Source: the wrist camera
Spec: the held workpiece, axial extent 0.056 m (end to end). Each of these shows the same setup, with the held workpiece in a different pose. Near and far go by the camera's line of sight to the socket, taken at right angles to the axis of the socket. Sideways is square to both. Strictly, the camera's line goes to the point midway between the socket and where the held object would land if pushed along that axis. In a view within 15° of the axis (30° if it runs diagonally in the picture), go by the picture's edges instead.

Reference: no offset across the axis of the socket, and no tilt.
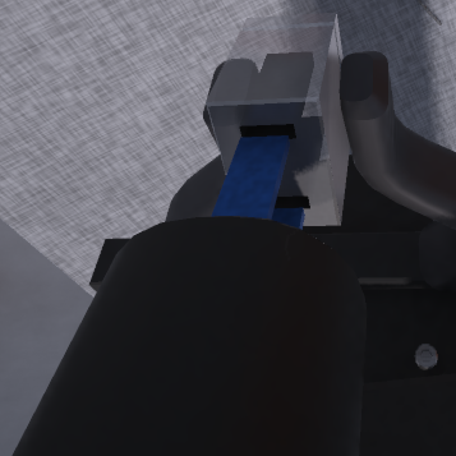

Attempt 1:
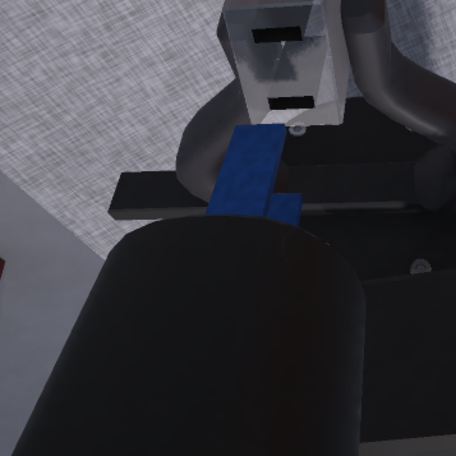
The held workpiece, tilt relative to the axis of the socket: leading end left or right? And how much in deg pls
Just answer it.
0.8 deg left
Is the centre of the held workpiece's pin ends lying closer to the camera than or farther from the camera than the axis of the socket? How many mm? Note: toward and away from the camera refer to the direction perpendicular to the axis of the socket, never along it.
3 mm farther
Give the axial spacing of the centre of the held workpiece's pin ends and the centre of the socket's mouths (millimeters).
15

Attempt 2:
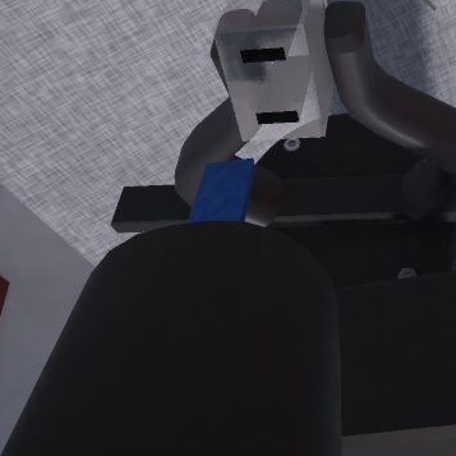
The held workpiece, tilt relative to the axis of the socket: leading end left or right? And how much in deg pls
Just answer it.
3.8 deg left
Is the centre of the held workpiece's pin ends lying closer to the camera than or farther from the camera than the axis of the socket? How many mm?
4 mm farther
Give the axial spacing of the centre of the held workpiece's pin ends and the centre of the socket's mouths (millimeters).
21

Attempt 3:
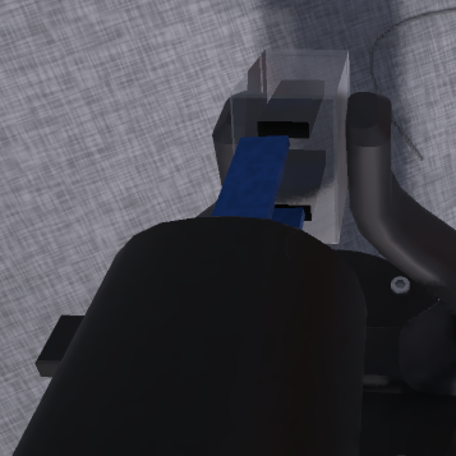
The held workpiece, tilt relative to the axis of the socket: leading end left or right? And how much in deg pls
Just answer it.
5.6 deg left
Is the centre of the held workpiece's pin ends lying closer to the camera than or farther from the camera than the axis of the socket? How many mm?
1 mm closer
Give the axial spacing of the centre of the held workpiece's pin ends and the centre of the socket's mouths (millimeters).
4

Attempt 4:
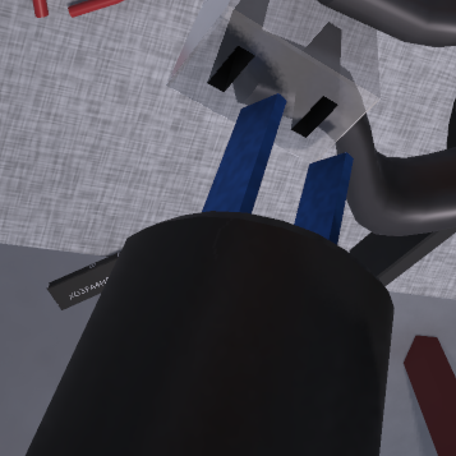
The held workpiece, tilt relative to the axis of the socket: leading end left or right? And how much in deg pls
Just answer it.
6.9 deg right
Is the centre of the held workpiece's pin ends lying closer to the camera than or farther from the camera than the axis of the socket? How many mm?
2 mm farther
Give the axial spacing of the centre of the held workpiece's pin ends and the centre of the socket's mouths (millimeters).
4

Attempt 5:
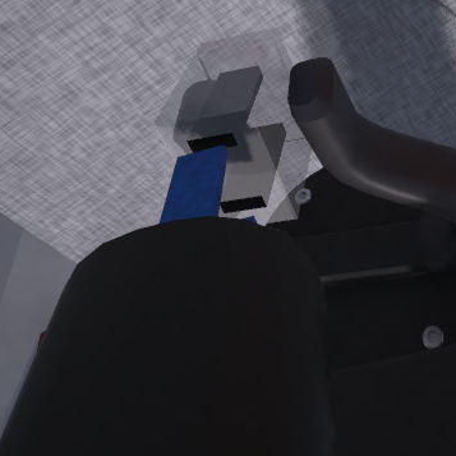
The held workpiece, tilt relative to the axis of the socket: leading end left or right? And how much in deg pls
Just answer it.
8.0 deg left
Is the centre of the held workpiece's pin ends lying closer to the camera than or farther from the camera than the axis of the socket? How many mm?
5 mm closer
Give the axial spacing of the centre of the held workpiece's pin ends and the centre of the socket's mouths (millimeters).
8

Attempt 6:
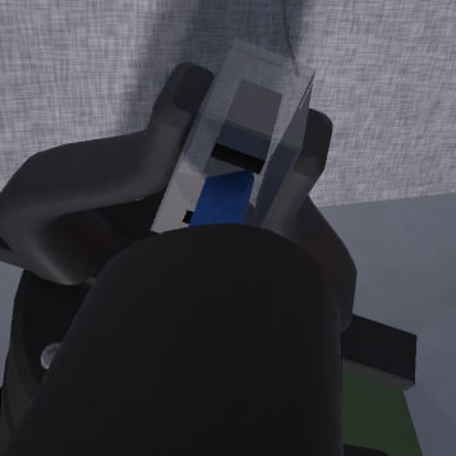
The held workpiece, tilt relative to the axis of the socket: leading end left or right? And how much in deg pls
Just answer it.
1.3 deg left
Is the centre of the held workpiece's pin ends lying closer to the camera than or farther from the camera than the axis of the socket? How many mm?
1 mm farther
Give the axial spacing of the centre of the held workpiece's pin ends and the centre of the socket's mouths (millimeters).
2

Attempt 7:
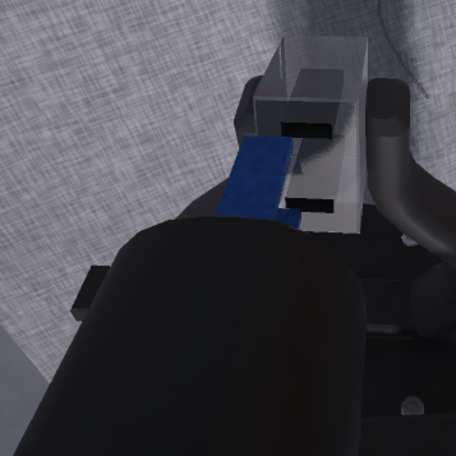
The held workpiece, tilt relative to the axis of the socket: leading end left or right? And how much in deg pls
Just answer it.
2.6 deg left
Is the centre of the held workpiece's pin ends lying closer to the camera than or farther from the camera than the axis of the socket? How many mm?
2 mm closer
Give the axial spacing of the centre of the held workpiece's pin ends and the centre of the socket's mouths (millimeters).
6
